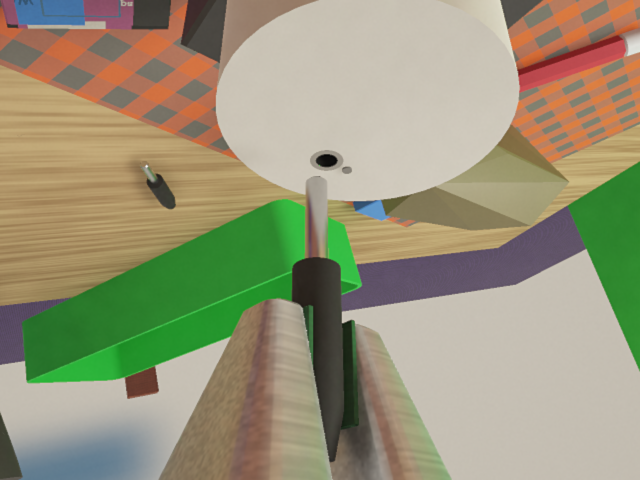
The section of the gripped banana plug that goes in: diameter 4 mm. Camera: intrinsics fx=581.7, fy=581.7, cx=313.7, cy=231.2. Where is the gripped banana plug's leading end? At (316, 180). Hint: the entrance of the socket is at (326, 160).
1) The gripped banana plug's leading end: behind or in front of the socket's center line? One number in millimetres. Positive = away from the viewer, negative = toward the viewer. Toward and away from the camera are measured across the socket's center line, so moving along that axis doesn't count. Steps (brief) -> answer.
Tip at (316, 180), socket at (326, 160)
Gap along the axis ≈ 6.6 mm
Pushed straight in, it lands at (316, 151)
Its miss has a component of 9.0 px toward the viewer
Scale that way ≈ 3.25 px/mm
Offset = 9.0 / 3.25 = 2.8 mm
Final answer: -2.8

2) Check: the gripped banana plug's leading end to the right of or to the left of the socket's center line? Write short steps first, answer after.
Tip at (316, 180), socket at (326, 160)
Gap along the axis ≈ 6.6 mm
Pushed straight in, it lands at (316, 151)
Its miss has a component of 10.1 px to the left
Scale that way ≈ 5.25 px/mm
Offset = 10.1 / 5.25 = 1.9 mm
Final answer: left
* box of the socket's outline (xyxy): [315, 153, 337, 167]
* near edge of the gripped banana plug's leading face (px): (316, 175)
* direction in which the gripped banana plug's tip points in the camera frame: [0.00, -0.86, 0.51]
